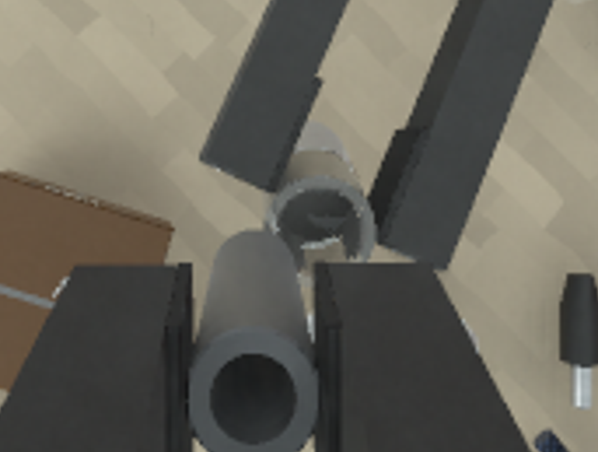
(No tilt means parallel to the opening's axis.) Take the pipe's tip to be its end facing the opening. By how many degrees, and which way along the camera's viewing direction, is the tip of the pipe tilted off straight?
7° away from the camera

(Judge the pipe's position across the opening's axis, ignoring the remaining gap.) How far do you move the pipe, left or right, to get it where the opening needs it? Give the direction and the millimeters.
11 mm right

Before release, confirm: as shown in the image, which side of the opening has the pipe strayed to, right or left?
Left

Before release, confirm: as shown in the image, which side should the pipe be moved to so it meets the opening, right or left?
Right

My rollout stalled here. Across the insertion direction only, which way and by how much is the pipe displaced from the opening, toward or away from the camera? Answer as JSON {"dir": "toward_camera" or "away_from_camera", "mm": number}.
{"dir": "away_from_camera", "mm": 3}

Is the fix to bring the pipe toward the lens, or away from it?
Toward the lens, 3 mm.
